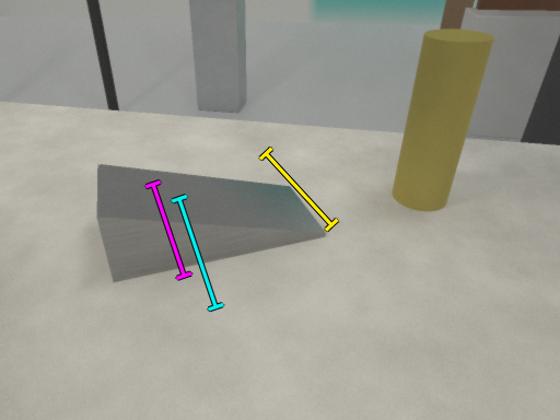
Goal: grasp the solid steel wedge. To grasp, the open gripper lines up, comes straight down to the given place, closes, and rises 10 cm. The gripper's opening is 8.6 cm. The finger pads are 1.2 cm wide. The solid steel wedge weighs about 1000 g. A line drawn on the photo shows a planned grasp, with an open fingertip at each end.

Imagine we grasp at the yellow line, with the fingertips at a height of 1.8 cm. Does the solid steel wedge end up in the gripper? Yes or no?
No
